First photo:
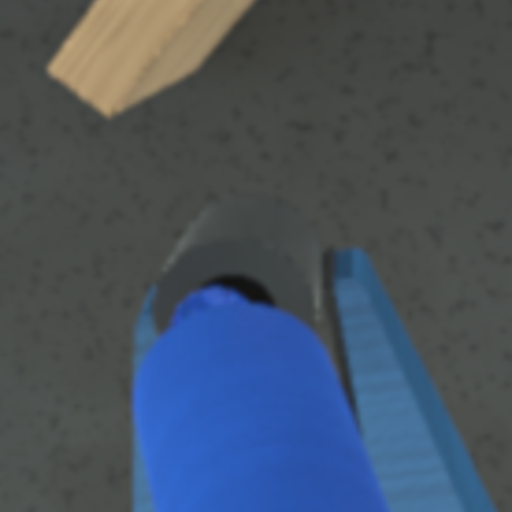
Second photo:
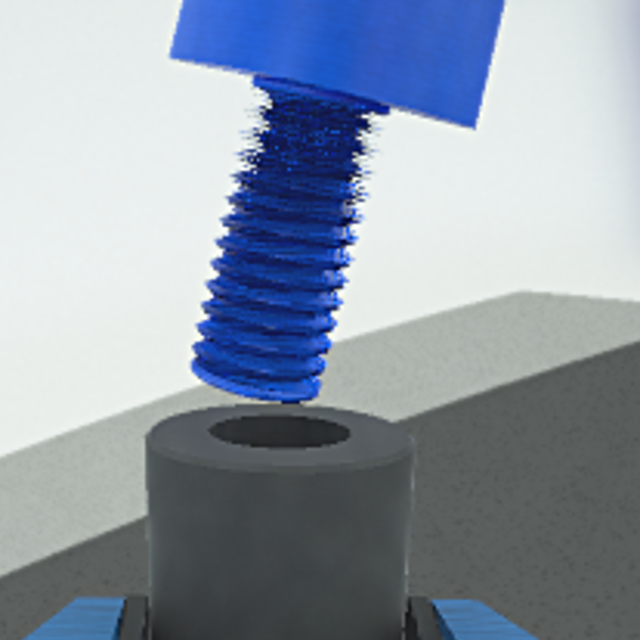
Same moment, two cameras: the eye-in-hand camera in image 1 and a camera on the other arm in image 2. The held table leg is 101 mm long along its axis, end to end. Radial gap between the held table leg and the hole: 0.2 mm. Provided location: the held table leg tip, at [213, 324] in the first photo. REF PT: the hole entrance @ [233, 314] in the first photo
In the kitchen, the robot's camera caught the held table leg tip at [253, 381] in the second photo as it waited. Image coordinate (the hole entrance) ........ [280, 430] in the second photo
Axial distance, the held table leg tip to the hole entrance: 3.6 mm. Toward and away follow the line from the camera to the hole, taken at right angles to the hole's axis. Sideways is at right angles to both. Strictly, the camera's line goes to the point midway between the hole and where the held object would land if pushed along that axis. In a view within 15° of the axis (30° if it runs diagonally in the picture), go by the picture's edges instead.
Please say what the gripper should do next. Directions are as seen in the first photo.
Swing the held table leg's back end 12.7 deg left, pivoting on its tip. Move the held table leg 1.9 mm right and 0.8 mm closer to the camera. Then guide it straight in.
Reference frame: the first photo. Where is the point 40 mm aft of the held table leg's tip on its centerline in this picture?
[259, 477]
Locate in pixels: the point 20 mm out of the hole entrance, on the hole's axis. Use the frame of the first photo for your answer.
[214, 371]
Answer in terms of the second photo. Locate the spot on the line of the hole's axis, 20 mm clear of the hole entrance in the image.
[284, 158]
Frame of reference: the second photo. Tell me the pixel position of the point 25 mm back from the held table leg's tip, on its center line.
[333, 45]
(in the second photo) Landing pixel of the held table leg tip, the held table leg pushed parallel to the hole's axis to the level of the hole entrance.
[253, 429]
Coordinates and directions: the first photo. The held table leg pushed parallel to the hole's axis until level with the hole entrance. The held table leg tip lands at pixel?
[216, 315]
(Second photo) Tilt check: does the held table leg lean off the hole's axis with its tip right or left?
Left
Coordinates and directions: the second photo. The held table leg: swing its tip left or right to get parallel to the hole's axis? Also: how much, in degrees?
Right, 12.0 deg
